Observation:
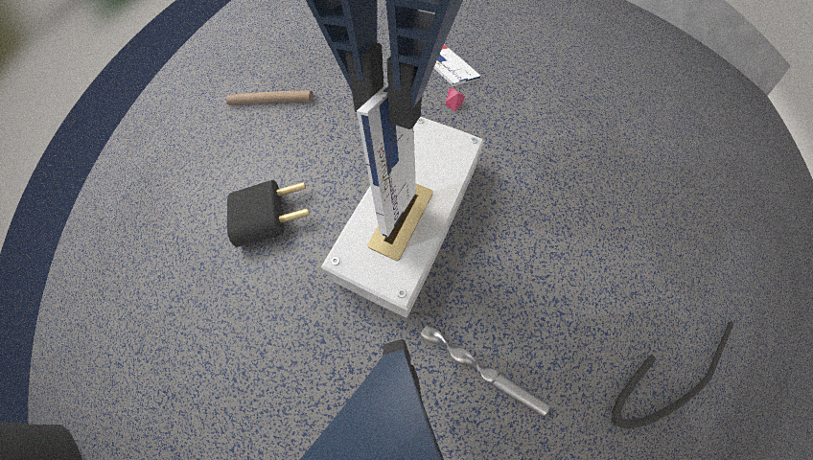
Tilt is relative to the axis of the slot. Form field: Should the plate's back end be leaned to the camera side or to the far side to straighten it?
The back end should be leaned 12° to the camera side.

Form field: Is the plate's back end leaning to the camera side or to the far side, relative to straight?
The back end leans 12° to the far side.

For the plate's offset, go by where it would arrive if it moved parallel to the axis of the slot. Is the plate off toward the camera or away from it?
toward

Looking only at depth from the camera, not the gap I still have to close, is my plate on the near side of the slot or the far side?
It's on the near side.

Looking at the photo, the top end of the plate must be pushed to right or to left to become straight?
right

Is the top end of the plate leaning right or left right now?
Left

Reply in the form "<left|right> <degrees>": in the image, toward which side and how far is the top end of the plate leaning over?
left 3

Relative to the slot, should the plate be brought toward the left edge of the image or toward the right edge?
It should be brought toward the right edge.

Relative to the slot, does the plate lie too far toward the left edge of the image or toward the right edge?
It lies too far toward the left edge.
